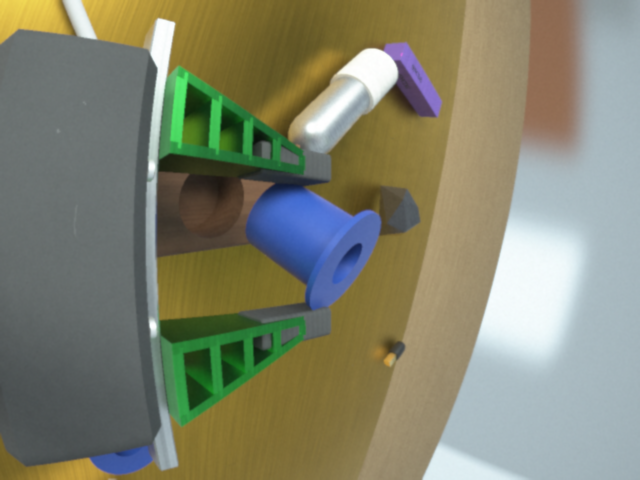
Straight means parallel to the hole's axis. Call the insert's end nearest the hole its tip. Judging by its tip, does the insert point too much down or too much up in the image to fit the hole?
up
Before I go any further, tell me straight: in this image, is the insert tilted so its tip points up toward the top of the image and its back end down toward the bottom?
Yes
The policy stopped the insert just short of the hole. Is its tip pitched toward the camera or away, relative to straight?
Its tip is pitched toward the camera.
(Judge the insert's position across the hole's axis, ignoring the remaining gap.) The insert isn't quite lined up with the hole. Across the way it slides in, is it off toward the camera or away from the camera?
away
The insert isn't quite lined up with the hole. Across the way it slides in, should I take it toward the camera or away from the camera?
toward
